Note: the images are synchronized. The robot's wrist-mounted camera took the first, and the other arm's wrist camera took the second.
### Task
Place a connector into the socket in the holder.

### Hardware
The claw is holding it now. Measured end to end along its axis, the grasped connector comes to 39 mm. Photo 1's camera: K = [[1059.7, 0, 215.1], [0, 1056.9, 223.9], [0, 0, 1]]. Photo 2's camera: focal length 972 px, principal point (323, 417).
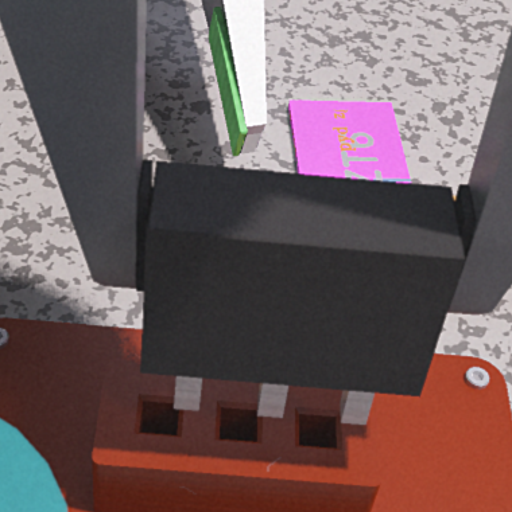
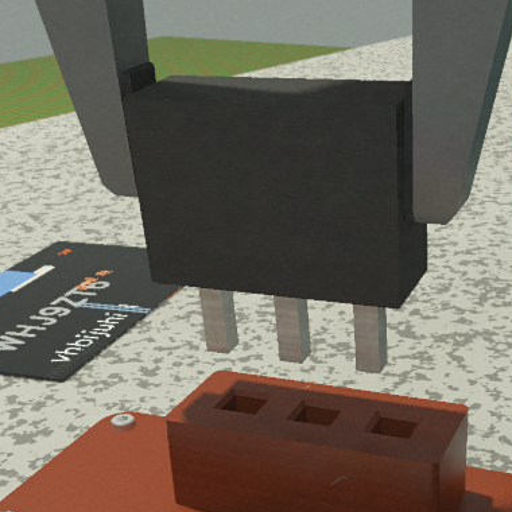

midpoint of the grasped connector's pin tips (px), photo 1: (270, 406)
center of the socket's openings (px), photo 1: (239, 421)
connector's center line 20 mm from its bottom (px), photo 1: (286, 312)
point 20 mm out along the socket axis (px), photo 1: (251, 340)
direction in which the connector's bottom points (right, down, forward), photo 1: [-0.08, 0.74, 0.67]
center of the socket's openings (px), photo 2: (316, 412)
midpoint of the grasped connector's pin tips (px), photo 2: (295, 356)
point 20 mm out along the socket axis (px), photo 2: (311, 285)
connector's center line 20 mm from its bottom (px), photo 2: (284, 228)
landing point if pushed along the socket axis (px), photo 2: (297, 402)
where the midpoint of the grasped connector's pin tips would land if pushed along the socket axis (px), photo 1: (264, 435)
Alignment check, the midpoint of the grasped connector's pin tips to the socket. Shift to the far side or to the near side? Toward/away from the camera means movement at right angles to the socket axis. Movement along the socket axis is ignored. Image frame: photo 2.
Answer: near side
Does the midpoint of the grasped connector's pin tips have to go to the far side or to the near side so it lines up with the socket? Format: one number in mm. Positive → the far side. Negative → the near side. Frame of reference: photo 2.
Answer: -3
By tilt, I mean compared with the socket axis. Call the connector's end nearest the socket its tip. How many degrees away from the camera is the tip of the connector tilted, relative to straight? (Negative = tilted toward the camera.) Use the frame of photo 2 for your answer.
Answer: 3°
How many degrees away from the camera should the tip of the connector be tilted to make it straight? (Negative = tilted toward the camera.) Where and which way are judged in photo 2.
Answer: -3°
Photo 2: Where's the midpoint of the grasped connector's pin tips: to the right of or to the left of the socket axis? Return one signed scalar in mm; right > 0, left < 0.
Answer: -3
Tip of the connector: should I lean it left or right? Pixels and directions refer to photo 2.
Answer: Left.
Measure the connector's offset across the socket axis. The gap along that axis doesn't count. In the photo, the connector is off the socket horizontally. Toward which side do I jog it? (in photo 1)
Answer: The left side
